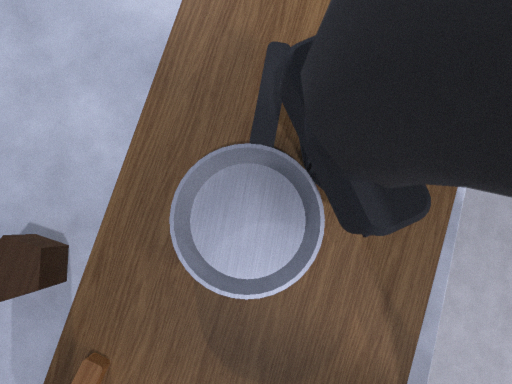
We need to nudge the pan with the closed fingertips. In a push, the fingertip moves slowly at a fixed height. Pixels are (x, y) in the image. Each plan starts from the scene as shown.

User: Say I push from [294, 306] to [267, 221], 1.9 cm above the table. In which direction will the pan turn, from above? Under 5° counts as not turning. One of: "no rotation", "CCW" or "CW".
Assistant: CCW

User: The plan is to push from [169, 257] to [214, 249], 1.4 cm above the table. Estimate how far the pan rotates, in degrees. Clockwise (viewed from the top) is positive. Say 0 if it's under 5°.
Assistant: -9

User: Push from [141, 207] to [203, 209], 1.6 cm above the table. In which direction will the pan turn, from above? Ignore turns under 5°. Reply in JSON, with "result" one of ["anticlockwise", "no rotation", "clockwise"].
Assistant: {"result": "no rotation"}

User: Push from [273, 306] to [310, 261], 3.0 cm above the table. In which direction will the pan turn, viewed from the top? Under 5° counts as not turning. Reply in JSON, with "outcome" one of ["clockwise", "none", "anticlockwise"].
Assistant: {"outcome": "anticlockwise"}

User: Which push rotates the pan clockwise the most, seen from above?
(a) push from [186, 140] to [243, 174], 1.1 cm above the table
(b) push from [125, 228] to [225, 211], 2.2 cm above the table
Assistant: (a)

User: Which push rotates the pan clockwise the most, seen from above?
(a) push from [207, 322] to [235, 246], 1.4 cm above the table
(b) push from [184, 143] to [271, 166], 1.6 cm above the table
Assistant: (b)

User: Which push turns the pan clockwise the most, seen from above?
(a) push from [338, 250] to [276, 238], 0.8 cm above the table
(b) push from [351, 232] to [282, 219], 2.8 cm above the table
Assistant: (a)
